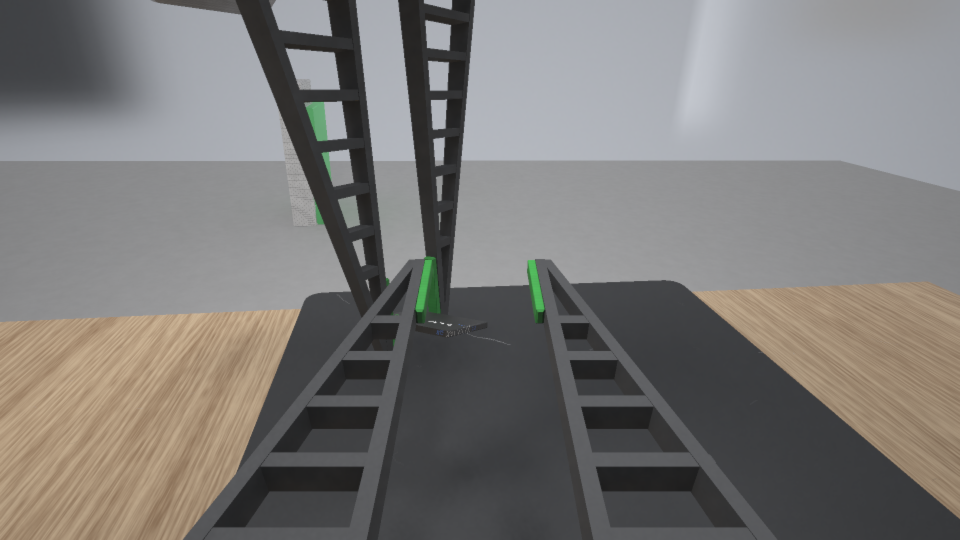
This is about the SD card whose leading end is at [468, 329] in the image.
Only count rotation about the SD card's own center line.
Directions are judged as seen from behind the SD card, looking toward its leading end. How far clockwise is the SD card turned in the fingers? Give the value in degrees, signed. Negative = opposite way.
-15

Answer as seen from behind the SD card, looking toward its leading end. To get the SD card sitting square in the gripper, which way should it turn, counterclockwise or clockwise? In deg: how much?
clockwise, 15°

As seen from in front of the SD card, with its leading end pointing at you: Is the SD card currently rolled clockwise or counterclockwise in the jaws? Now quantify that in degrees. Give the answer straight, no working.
clockwise, 15°
